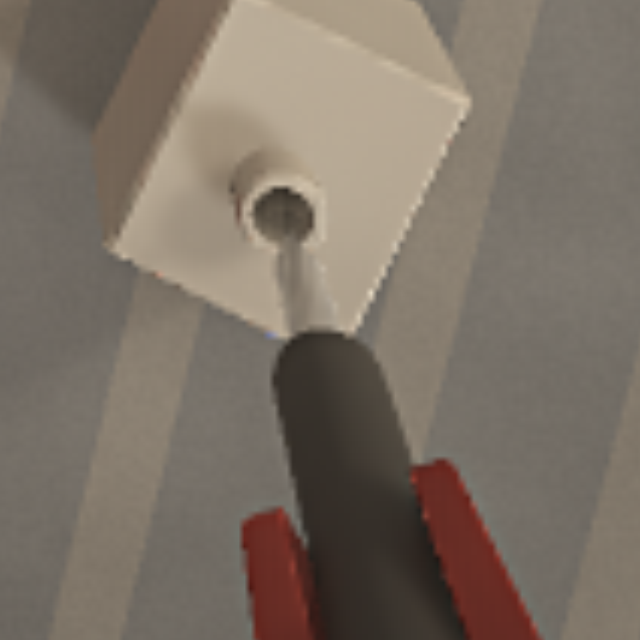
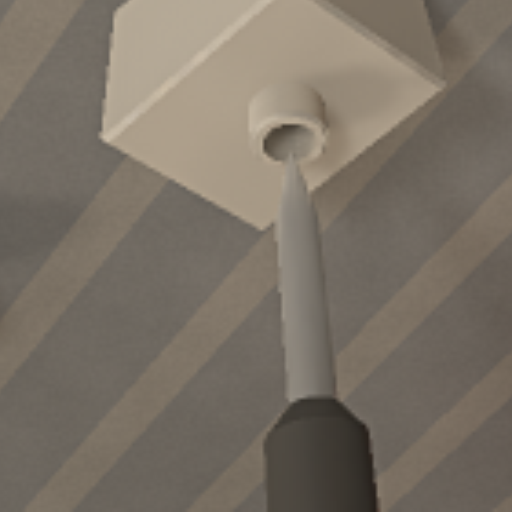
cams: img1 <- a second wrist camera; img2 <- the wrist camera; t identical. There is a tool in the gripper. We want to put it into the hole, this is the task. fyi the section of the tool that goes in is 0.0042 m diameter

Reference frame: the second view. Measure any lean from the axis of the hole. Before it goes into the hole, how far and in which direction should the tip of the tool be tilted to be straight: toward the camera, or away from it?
9° away from the camera
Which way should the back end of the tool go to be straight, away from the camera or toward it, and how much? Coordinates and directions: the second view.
Toward the camera, 9 degrees.
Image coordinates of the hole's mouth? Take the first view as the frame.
[283, 217]
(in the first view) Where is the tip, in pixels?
[288, 235]
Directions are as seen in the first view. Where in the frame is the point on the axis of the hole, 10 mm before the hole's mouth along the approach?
[305, 293]
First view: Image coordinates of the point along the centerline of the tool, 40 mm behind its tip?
[374, 550]
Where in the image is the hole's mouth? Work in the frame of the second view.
[289, 143]
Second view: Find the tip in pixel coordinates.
[291, 154]
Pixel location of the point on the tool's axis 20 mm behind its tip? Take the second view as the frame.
[312, 397]
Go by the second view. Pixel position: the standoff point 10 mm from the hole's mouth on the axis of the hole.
[299, 240]
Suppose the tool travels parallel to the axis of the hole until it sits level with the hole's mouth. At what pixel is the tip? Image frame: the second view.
[289, 139]
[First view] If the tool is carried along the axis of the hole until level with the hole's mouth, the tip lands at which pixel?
[285, 223]
